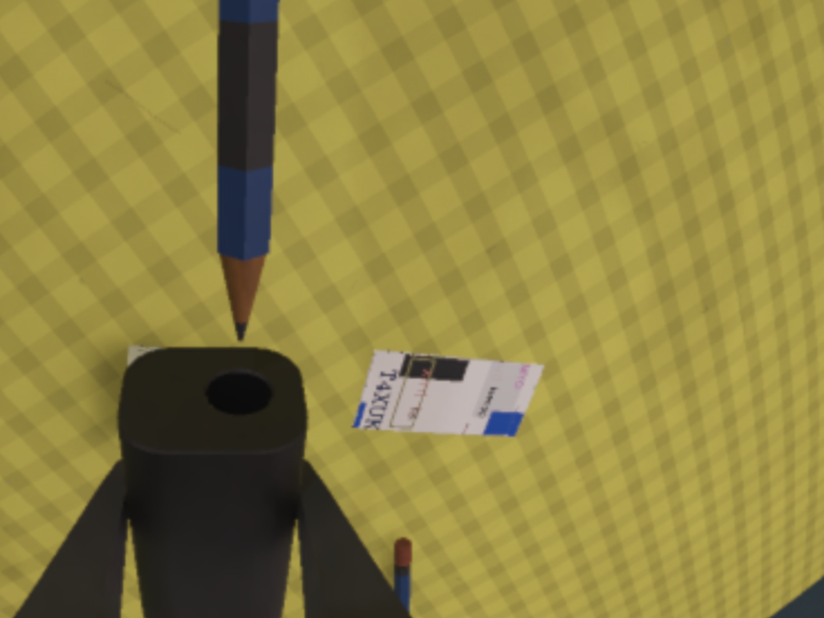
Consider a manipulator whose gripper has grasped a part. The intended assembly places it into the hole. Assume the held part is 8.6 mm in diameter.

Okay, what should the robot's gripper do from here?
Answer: It's lined up and straight, so guide it straight in.
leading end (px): (240, 340)
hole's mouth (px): (239, 391)
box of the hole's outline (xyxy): [206, 370, 271, 412]

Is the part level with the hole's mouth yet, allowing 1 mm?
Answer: no
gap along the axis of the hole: 10.5 mm
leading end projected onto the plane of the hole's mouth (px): (239, 391)
